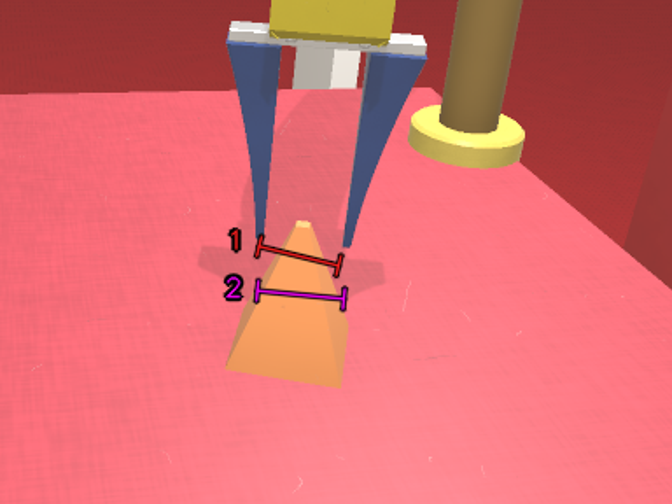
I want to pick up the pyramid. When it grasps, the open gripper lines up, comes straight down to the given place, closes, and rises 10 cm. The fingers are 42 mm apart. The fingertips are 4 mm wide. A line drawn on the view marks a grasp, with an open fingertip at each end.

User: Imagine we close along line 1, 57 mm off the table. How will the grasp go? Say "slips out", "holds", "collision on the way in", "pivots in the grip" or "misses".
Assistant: holds
